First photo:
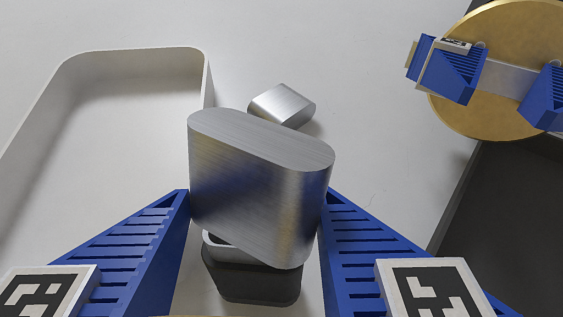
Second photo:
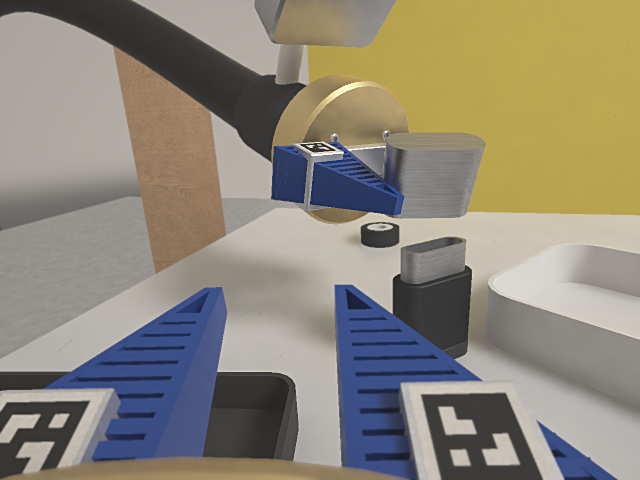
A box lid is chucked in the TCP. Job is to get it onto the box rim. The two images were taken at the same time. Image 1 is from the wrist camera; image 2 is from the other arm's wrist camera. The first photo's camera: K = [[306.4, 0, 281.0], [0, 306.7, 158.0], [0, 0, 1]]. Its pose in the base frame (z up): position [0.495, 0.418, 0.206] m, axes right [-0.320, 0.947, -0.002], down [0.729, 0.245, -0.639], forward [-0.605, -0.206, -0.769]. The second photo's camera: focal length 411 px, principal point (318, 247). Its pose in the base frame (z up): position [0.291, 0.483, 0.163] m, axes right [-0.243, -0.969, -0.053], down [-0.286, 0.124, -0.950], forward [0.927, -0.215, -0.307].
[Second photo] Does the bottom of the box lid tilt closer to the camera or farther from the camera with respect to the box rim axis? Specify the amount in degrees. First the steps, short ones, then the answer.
If it were straight, the box lid would be seen about 77° from end-on
It's seen about 59° from end-on
Its top leans 77 - 59 = 18° closer to the camera, so its bottom points farther from the camera
So: farther, 18°

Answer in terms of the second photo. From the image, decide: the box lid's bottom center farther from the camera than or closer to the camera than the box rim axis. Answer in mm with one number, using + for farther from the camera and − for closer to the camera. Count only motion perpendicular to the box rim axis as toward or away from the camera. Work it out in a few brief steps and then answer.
The second photo: bottom at (422, 208), box rim at (434, 244)
The first photo: bottom at (249, 227), box rim at (250, 233)
Let g be the gap along the axis, d the offset away from the second photo's camera, and s the offset to the right in the second photo
s ≈ -5.6 mm
In the second photo it looks 16.4 mm out along the axis: 0.95 g + 0.3 d = 16.4
In the first photo it looks 0.1 mm across the axis (right is positive): -0.87 d - 0.49 s = 0.1
Solving: g = 16.3 mm, d = 3.0 mm
So: 3.0

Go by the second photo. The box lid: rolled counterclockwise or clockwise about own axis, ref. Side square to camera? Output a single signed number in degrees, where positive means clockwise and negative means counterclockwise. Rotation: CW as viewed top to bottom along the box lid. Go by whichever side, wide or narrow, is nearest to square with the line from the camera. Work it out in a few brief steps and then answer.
Across its bottom, its midline runs from (378, 208) to (465, 207)
Square to the camera, that would run from (378, 200) to (468, 215)
So it's rolled about 20° counterclockwise
So: -20

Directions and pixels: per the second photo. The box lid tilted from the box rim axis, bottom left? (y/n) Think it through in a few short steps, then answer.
Bottom at (422, 208)
30 mm back along its center line: (434, 145)
If it were straight, that would be at (424, 139)
The difference has a component of 10.9 px right
At about 2.46 px/mm, that's 10.9 / 2.46 = 4.4 mm
Its top leans asin(4.4 / 30) = 8° that way, so its bottom points left
So: yes

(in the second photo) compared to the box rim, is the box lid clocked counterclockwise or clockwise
clockwise

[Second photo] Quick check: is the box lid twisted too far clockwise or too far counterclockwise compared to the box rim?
clockwise

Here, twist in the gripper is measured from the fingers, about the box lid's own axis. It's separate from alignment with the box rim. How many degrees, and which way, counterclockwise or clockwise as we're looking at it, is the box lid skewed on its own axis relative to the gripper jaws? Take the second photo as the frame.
29 degrees clockwise

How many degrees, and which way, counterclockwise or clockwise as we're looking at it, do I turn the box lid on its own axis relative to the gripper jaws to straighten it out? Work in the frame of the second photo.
29 degrees counterclockwise

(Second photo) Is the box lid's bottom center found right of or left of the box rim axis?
left

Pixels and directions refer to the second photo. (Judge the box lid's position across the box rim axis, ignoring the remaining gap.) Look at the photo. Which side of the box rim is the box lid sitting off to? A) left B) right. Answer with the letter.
A
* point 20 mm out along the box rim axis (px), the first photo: (244, 203)
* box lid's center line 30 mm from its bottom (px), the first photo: (257, 141)
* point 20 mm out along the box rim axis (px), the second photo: (435, 201)
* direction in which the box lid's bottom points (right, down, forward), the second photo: [-0.01, 0.79, 0.61]
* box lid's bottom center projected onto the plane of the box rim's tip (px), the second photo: (421, 242)
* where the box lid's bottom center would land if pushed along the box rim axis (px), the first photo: (253, 249)

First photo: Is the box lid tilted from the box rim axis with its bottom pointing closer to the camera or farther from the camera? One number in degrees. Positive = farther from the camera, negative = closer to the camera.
-16

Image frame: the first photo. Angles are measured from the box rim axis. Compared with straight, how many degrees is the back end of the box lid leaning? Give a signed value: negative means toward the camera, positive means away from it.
+16°
